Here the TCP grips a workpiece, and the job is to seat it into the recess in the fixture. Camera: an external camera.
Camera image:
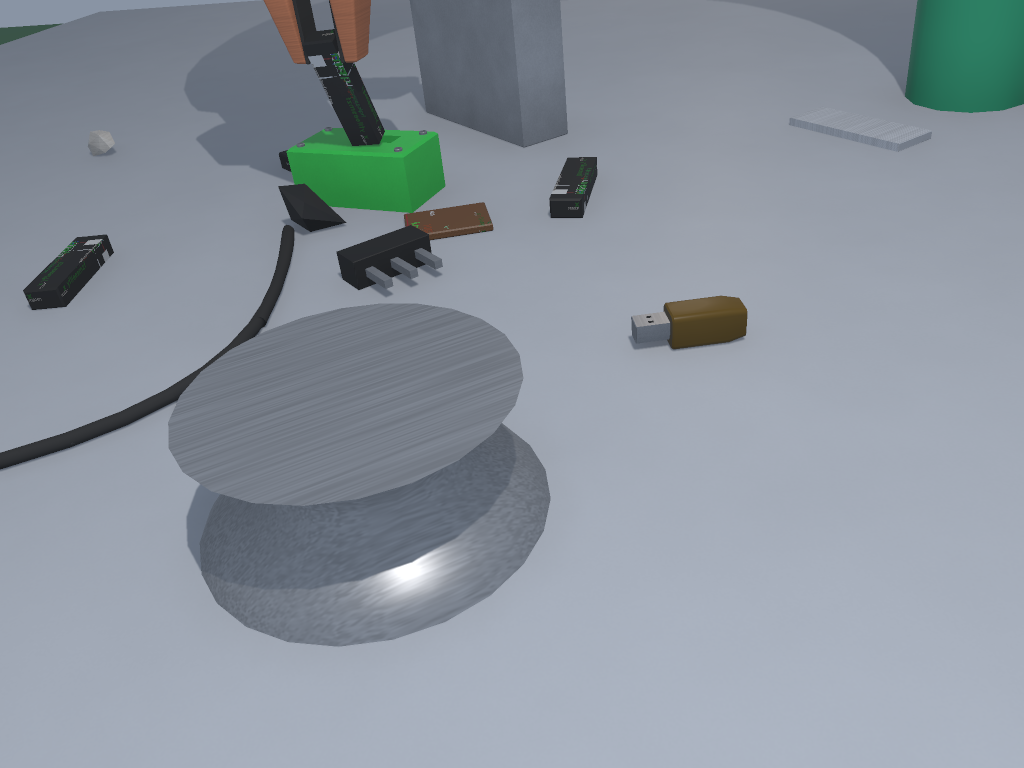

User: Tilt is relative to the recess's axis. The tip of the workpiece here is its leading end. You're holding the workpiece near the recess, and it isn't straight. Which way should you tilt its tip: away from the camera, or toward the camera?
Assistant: toward

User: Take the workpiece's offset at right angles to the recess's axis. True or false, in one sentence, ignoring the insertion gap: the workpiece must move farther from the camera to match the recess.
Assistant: True, it must move farther from the camera.

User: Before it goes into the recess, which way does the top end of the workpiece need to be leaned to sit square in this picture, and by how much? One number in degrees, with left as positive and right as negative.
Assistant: -13°

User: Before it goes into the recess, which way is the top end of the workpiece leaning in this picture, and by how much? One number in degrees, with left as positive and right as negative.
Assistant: 13°

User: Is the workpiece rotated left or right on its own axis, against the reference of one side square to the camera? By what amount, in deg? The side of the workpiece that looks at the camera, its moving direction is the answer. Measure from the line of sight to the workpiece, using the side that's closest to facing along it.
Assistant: Left, 33°

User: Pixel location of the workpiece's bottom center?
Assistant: (369, 139)

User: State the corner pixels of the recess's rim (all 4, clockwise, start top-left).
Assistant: (363, 141), (374, 135), (401, 136), (390, 142)

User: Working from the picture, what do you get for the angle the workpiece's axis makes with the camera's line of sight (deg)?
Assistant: 57°

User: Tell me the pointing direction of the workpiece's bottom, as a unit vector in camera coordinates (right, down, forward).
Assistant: [0.25, 0.58, 0.78]

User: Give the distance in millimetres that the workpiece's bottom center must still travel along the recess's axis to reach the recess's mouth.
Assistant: 2 mm

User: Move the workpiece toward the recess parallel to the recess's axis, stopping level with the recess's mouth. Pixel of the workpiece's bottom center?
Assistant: (370, 143)

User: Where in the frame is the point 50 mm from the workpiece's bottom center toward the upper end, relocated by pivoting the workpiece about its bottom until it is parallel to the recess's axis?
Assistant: (349, 34)
